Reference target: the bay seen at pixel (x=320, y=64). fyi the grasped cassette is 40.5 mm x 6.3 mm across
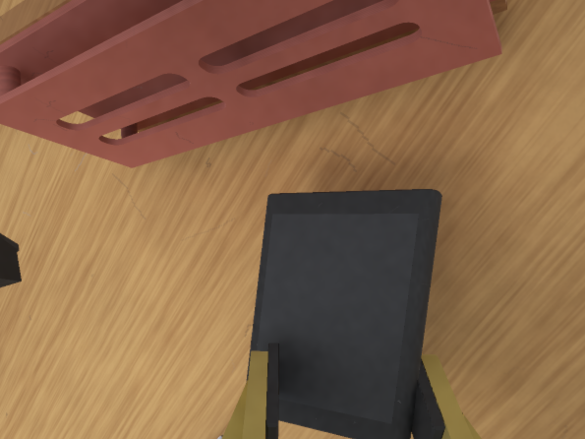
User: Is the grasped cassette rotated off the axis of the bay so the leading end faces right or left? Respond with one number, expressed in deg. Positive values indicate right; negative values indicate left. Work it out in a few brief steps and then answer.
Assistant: Leading end at (348, 194)
50 mm back along its center line: (320, 416)
If it were straight, that would be at (358, 419)
The difference has a component of 37.4 px left
At about 4.49 px/mm, that's 37.4 / 4.49 = 8.3 mm
Its tail end leans asin(8.3 / 50) = 10° that way, so its leading end points right
Answer: 10
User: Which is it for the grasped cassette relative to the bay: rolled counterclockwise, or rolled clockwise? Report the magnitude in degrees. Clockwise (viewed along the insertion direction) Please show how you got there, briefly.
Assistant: Across its leading end, its midline runs from (271, 196) to (441, 192)
Matched to the bay, that would run from (271, 197) to (440, 191)
So it's rolled about 1° clockwise
Answer: clockwise, 1°
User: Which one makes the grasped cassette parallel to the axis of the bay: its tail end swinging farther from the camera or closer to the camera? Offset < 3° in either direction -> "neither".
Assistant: neither
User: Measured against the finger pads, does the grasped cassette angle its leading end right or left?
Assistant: right
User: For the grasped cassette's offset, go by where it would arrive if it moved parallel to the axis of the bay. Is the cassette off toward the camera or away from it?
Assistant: away
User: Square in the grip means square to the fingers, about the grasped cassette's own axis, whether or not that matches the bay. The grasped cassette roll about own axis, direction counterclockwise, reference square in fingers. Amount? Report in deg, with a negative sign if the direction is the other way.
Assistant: 31
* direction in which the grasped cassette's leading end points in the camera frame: [0.12, -0.99, -0.04]
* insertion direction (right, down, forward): [-0.05, -1.00, -0.01]
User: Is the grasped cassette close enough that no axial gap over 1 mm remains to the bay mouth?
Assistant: no
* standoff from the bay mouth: 26.3 mm
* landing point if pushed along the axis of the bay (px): (342, 75)
